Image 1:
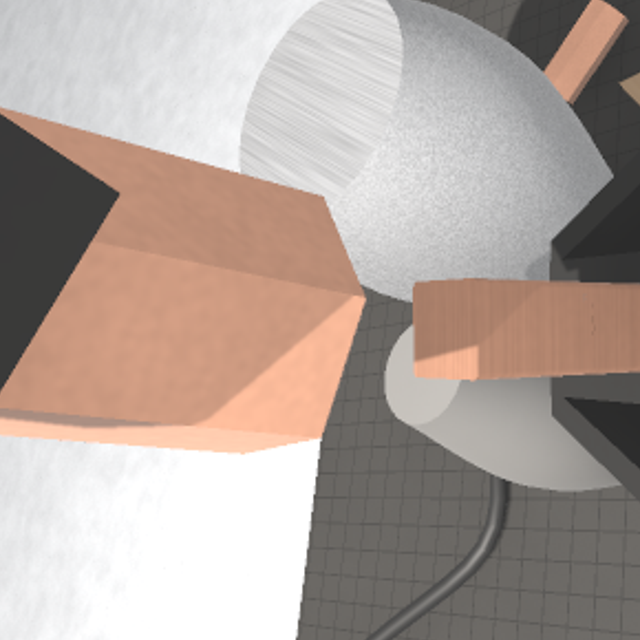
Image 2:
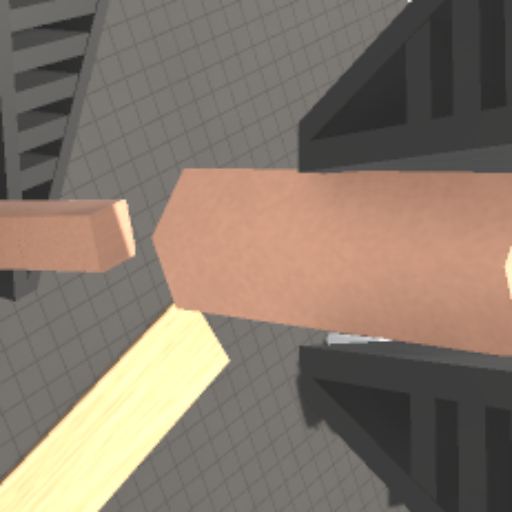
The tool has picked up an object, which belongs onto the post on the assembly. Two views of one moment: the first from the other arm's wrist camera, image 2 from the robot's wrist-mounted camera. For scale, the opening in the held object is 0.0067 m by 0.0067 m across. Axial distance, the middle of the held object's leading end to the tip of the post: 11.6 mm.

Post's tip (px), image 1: (444, 329)
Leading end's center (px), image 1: (287, 328)
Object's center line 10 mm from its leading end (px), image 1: (120, 299)
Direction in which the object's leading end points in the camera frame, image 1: [0.75, 0.16, 0.64]
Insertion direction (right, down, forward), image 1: [0.76, 0.01, 0.65]
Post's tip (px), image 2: (113, 235)
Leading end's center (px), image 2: (205, 238)
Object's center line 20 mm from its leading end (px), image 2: (379, 252)
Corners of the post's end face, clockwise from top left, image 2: (89, 215), (125, 198), (136, 254), (101, 273)
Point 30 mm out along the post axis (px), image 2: (378, 238)
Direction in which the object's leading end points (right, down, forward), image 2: [-0.72, -0.05, 0.69]
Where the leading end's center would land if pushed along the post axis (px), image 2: (113, 237)
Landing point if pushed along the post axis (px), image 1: (442, 327)

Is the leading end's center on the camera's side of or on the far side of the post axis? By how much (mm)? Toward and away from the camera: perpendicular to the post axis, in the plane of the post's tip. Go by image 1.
0.2 mm to the far side

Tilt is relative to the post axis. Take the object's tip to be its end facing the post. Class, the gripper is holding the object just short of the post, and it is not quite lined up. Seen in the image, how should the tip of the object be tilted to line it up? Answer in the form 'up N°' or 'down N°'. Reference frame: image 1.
up 8.7°

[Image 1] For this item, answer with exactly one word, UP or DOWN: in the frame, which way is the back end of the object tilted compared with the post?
UP

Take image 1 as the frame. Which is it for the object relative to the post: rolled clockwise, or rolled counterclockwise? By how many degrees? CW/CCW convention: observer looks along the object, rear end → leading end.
18.9 degrees clockwise

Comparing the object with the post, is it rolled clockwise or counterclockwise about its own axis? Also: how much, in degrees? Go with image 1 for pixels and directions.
18.9 degrees clockwise

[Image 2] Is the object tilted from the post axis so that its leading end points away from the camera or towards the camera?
Away

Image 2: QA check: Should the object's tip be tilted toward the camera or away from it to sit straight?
The tip should be tilted 8.2° toward the camera.
